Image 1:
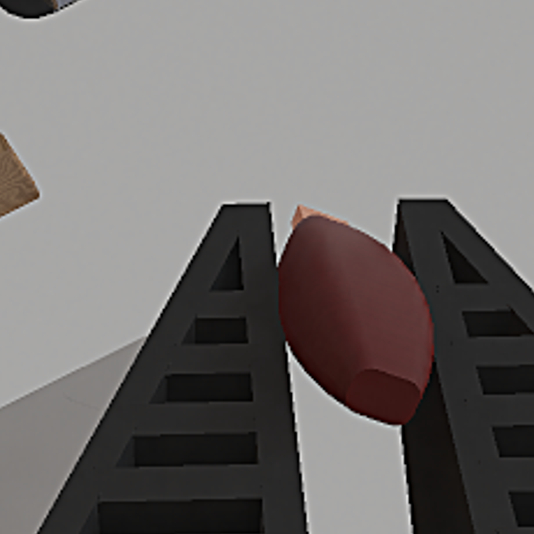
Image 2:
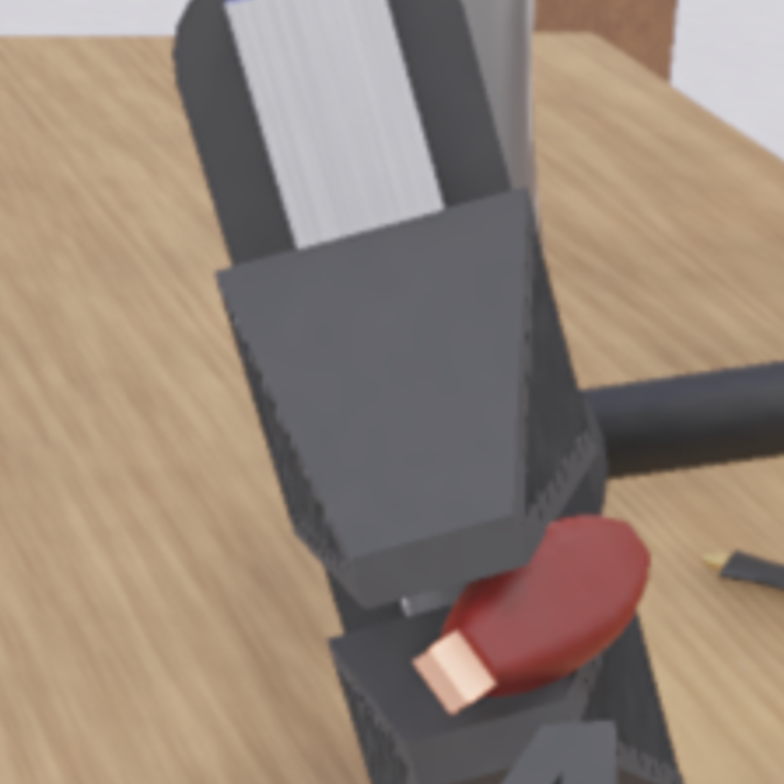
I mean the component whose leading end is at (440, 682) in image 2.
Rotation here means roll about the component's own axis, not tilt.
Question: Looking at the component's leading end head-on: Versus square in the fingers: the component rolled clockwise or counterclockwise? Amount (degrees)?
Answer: 22.3° counterclockwise
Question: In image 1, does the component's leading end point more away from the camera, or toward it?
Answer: away
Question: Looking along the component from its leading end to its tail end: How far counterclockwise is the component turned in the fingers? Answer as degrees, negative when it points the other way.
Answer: 22.3
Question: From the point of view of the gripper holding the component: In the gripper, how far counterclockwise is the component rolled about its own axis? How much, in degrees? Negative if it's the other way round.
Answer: -22.3
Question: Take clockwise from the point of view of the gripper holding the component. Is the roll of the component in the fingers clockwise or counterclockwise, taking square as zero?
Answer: clockwise
